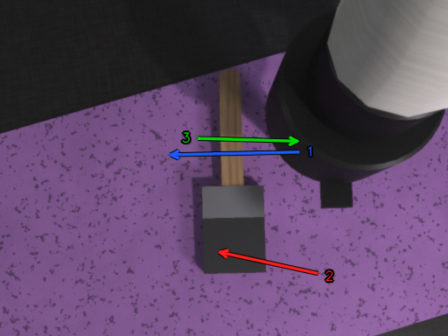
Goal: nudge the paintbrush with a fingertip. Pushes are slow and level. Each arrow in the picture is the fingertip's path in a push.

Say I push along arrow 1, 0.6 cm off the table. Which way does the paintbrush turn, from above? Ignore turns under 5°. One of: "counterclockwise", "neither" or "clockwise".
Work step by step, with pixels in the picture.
The push goes from [298, 152] to [171, 154].
In the picture, it goes mostly left.
The center of mass is at [232, 191].
The push's line passes above the center of mass.
Pushing left, above the center of mass, turns it counterclockwise.
Answer: counterclockwise
